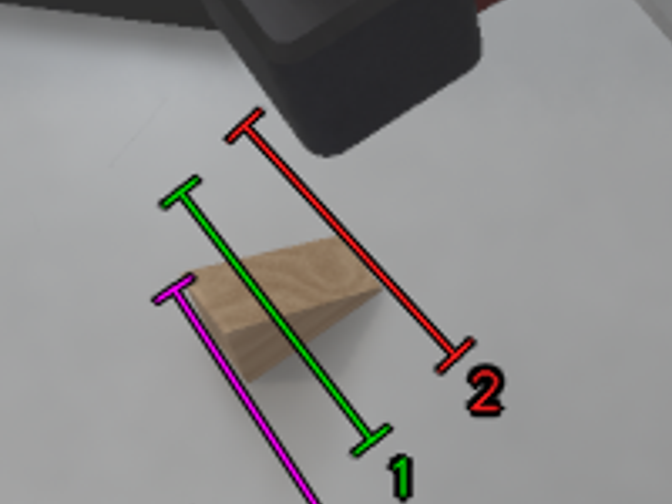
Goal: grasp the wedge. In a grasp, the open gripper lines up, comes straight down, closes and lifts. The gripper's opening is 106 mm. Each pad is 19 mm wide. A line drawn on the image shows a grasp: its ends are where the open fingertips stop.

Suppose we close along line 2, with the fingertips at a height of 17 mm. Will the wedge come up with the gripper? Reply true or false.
false
